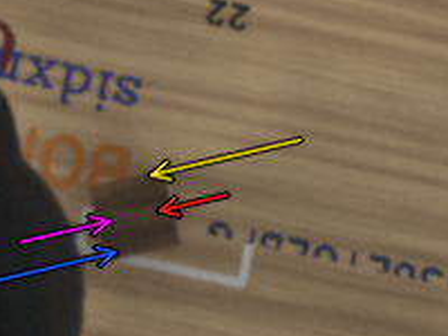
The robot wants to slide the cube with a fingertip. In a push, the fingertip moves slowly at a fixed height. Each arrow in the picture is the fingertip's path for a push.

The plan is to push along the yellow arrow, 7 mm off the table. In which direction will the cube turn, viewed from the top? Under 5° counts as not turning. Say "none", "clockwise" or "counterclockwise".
counterclockwise
